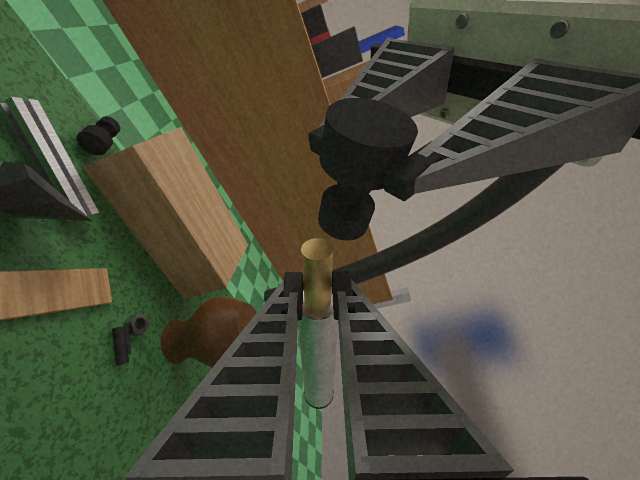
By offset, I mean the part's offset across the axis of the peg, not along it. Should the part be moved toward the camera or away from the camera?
toward the camera
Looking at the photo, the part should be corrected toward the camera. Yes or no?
Yes
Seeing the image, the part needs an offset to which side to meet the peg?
The left
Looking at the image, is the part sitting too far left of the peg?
No
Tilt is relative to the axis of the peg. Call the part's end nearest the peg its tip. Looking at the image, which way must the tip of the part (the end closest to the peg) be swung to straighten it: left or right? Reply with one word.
right
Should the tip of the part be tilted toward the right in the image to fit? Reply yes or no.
yes
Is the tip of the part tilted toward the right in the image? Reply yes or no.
no
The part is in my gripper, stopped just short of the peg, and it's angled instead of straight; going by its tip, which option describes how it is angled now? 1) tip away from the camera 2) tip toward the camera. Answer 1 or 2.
1
